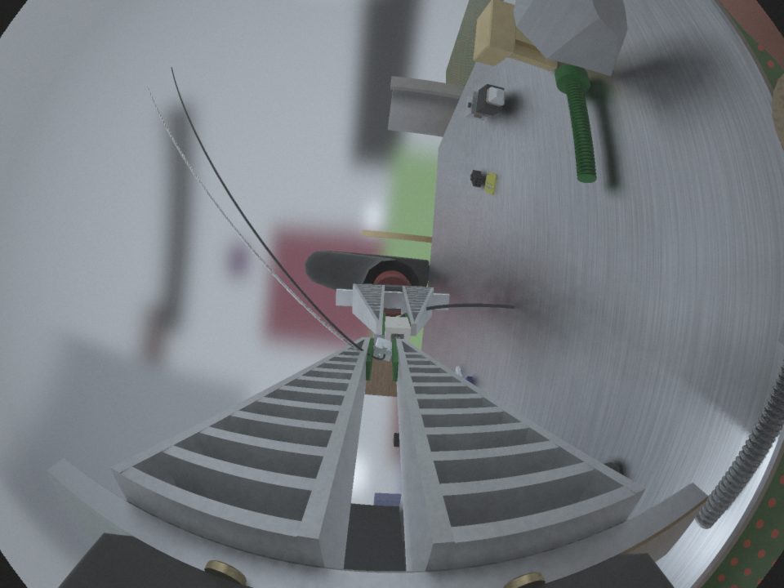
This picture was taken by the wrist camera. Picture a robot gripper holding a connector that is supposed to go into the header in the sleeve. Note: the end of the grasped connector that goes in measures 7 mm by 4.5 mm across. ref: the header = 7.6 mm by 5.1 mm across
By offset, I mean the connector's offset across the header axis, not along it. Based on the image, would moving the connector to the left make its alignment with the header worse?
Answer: Yes

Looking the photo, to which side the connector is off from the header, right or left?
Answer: Left

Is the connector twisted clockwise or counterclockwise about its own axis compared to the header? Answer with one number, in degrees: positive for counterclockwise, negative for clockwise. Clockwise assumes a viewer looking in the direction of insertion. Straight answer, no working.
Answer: -16

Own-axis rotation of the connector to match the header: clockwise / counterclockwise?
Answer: Counterclockwise

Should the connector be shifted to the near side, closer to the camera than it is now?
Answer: No

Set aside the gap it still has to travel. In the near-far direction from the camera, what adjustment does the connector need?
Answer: Move it farther from the camera.
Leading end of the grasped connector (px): (383, 342)
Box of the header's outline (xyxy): [390, 333, 404, 342]
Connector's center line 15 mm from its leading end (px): (382, 352)
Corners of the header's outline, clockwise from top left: (391, 333), (404, 334), (403, 342), (390, 342)
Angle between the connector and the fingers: 0°
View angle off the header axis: 17°
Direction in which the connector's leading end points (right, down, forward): [-0.02, -0.14, 0.99]
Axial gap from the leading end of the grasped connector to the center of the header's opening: 12.4 mm
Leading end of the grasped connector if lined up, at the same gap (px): (398, 344)
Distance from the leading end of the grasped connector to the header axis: 8.2 mm
